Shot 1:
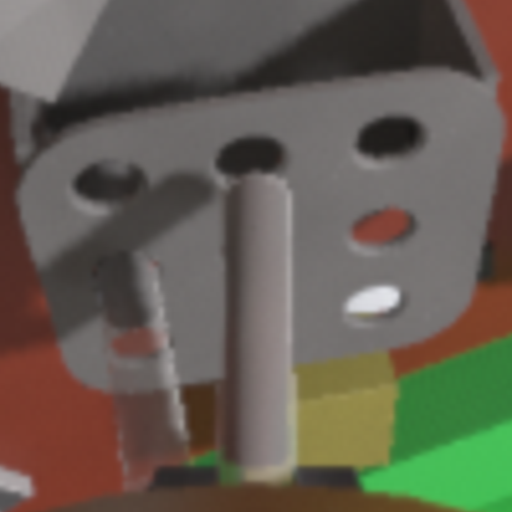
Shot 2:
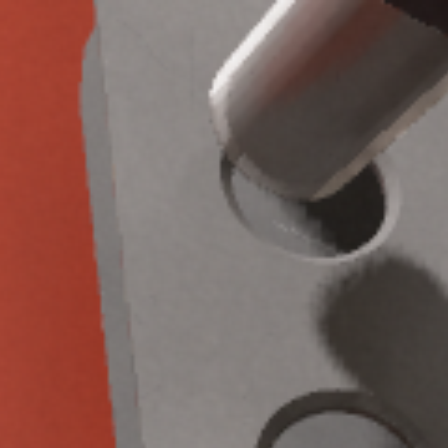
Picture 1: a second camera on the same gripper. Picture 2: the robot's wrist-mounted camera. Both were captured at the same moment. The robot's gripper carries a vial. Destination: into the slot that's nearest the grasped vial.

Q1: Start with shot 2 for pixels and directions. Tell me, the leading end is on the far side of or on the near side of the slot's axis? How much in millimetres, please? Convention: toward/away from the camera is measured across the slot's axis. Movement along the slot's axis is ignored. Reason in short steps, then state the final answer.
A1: Shot 2: leading end at (283, 127), slot at (312, 182)
Shot 1: leading end at (255, 188), slot at (249, 163)
Let g be the gap along the axis, d the offset away from shot 2's camera, and s the offset to the right in shot 2
s ≈ -2.8 mm
In shot 2 it looks 3.5 mm out along the axis: 0.51 g + 0.86 d + 0.01 s = 3.5
In shot 1 it looks 4.5 mm out along the axis: 0.74 g + 0.25 d + 0.63 s = 4.5
Solving: g = 8.9 mm, d = -1.1 mm
Answer: Near side, 1.1 mm
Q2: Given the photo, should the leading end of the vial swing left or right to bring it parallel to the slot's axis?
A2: Right
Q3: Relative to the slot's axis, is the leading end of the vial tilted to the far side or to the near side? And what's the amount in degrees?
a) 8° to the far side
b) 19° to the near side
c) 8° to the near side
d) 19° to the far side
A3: a
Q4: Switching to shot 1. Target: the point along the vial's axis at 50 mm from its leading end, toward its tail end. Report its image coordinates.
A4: (255, 463)
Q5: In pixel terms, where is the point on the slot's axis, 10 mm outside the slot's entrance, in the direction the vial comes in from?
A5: (260, 203)
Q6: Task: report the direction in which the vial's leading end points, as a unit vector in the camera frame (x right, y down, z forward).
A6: [0.00, -0.97, 0.24]
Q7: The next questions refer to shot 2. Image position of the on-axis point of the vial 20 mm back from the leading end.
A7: (374, 34)
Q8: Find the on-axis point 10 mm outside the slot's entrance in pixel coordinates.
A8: (324, 117)
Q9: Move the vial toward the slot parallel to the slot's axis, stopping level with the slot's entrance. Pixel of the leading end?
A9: (274, 186)
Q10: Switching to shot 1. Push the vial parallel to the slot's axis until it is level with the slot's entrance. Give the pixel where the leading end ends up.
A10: (246, 152)
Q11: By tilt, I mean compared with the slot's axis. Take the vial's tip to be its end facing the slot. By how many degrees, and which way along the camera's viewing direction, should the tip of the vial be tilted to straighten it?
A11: 11° away from the camera
